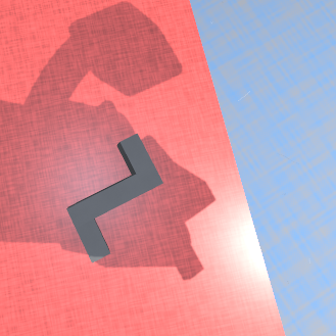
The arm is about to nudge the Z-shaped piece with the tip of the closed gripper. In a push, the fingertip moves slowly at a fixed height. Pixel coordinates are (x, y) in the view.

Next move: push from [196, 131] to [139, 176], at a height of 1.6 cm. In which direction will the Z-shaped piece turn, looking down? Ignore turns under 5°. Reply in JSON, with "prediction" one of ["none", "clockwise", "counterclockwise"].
{"prediction": "none"}

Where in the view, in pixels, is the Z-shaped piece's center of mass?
[113, 195]
